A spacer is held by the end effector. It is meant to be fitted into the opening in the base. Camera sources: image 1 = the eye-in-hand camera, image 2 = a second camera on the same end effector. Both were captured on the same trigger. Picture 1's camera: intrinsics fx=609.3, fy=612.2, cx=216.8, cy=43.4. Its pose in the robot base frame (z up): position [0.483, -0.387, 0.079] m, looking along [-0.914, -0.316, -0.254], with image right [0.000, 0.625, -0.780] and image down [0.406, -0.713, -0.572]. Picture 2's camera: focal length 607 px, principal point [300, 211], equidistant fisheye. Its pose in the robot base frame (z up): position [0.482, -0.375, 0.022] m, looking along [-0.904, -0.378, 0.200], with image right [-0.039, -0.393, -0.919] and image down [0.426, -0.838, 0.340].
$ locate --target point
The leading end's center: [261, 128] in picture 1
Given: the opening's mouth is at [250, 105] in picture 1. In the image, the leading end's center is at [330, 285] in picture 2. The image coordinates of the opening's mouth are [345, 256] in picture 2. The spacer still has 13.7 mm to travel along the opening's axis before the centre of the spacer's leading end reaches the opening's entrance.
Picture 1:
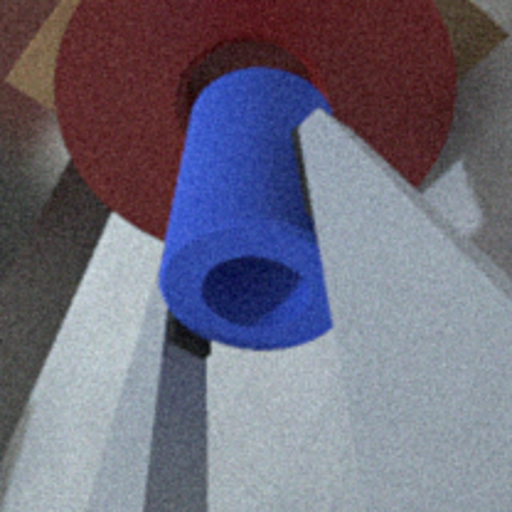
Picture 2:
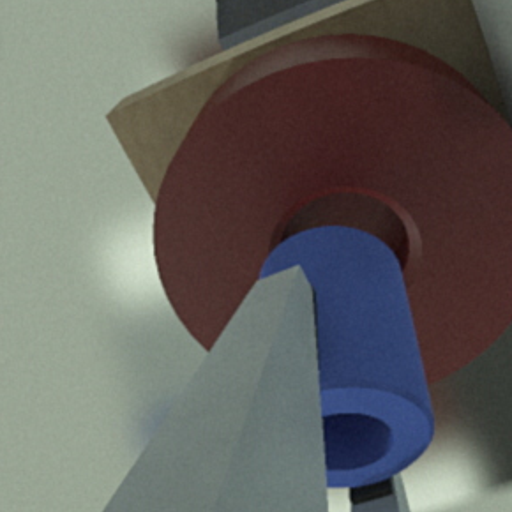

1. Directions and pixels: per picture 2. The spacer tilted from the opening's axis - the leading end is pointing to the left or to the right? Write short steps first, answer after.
Leading end at [330, 285]
30 mm back along its center line: [343, 439]
If it were straight, that would be at [334, 424]
The difference has a component of 7.8 px to the right
At about 8.28 px/mm, that's 7.8 / 8.28 = 0.9 mm
Its tail end leans asin(0.9 / 30) = 2° that way, so its leading end points to the left
=> Left
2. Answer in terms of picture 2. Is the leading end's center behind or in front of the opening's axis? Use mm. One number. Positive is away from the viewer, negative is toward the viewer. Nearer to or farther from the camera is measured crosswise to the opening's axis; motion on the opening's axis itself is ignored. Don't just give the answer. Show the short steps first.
Picture 2: leading end at [330, 285], opening at [345, 256]
Picture 1: leading end at [261, 128], opening at [250, 105]
Let g be the gap along the axis, d the offset away from picture 2's camera, and s the offset to the right in picture 2
s ≈ -2.8 mm
In picture 2 it looks 4.3 mm out along the axis: 0.52 g + 0.85 d + 0.02 s = 4.3
In picture 1 it looks 1.5 mm across the axis (right is positive): -0.88 d + 0.48 s = 1.5
Solving: g = 13.7 mm, d = -3.2 mm
=> -3.2
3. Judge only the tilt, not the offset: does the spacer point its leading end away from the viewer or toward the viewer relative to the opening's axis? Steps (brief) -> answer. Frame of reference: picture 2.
If it were straight, the spacer would be seen about 34° from end-on
It's seen about 40° from end-on
Its tail end leans 40 - 34 = 6° away from the viewer, so its leading end points toward the viewer
=> Toward
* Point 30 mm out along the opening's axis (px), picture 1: [256, 219]
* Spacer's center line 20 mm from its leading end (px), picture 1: [257, 224]
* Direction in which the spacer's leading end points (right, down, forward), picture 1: [0.09, -0.50, 0.86]
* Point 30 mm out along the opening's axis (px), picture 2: [353, 367]
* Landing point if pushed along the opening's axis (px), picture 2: [329, 242]
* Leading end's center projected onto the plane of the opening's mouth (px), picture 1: [258, 86]
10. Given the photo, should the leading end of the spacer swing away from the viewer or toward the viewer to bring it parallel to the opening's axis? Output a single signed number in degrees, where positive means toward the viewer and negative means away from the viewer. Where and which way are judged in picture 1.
-4
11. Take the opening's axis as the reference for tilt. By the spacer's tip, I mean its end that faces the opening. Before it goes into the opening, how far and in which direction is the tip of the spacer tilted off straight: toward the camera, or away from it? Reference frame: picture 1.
4° toward the camera
